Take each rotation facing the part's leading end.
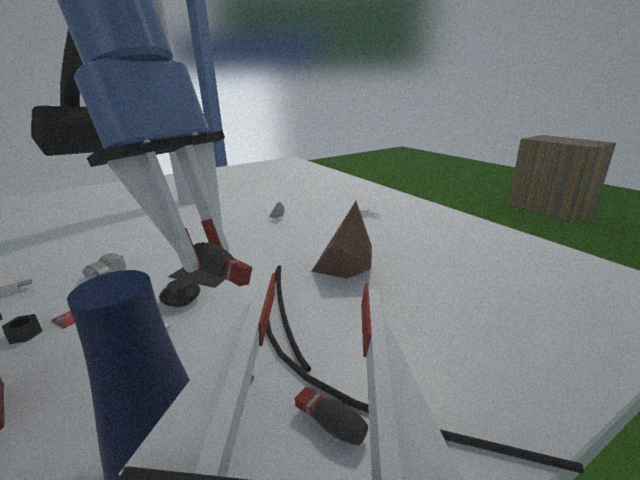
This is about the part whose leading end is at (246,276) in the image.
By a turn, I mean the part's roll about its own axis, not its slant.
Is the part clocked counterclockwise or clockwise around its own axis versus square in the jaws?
clockwise
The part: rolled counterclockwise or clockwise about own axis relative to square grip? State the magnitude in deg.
clockwise, 19 degrees
